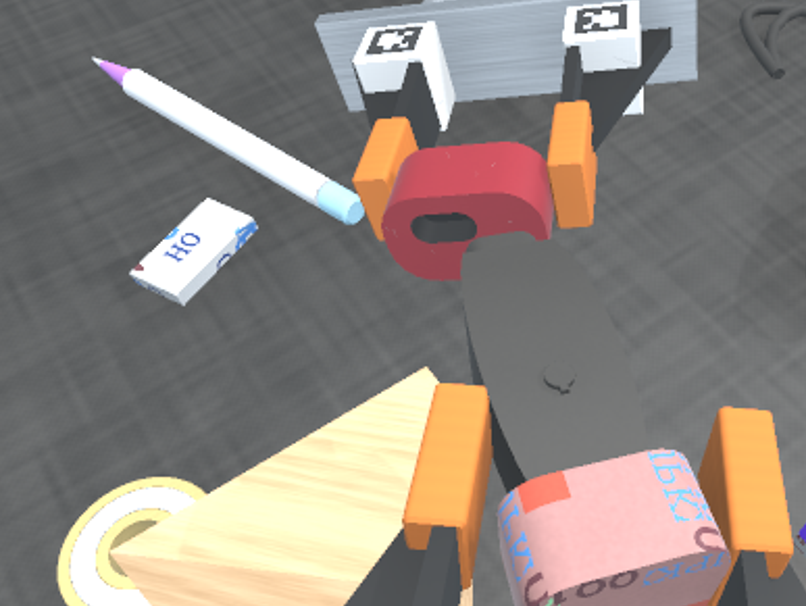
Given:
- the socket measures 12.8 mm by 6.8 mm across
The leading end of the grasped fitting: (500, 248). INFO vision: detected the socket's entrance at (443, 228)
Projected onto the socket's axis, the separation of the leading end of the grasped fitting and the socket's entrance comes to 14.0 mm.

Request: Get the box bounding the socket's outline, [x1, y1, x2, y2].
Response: [410, 212, 477, 243]

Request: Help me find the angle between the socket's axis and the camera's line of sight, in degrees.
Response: 41

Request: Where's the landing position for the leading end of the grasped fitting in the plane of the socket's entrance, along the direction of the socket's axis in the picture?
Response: (509, 197)

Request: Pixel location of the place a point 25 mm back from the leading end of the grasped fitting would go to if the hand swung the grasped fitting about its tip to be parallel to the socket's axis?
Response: (480, 358)

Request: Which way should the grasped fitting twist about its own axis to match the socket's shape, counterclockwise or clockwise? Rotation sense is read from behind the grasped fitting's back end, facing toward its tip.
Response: counterclockwise

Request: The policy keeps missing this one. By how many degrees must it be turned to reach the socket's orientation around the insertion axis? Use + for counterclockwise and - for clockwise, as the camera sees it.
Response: 10°

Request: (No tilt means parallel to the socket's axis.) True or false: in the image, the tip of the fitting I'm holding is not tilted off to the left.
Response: False

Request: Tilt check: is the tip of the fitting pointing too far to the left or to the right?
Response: left

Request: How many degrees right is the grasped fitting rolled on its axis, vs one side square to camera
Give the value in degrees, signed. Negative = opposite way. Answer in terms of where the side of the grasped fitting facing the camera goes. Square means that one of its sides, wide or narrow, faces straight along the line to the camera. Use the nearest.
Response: +12

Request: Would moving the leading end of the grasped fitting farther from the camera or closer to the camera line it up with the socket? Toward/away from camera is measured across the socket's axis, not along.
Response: farther

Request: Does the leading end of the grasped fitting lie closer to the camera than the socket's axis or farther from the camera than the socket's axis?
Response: closer
